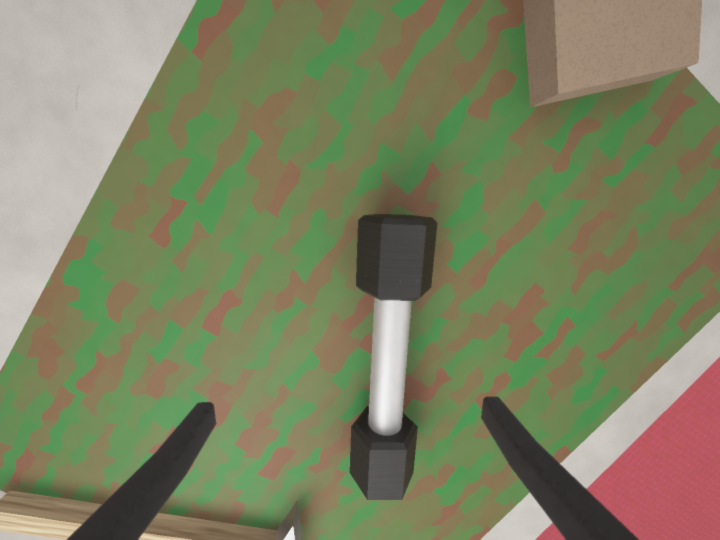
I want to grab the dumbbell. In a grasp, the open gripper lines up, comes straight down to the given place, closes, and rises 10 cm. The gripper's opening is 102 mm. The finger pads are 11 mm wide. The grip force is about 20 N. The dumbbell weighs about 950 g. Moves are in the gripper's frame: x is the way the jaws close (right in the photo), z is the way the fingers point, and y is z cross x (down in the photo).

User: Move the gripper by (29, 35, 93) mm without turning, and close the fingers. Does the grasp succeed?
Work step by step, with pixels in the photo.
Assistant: Open fingertips: (319, 362) and (462, 360)
Their height above the table: 14 mm
Way in: clear.
The fingers overlap it by 19 mm from their tips.
Width at the pads: 23 mm
Once gripped, the pads press on it head-on.
Weight: about 950 g
Center of mass: (388, 360), 5 mm horizontally from the middle of where it's gripped
The pads can hold that.
Answer: Yes

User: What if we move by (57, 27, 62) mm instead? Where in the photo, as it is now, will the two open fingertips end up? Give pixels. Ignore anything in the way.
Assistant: (360, 378) and (526, 375)

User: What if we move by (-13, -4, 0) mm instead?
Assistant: (178, 405) and (449, 399)

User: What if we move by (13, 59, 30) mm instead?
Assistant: (278, 469) and (471, 464)

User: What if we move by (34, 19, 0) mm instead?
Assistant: (307, 454) and (559, 447)

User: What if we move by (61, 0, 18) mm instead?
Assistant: (373, 382) and (599, 378)

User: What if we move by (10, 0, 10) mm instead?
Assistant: (250, 397) and (496, 392)

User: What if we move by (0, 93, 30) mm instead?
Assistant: (257, 521) and (442, 515)
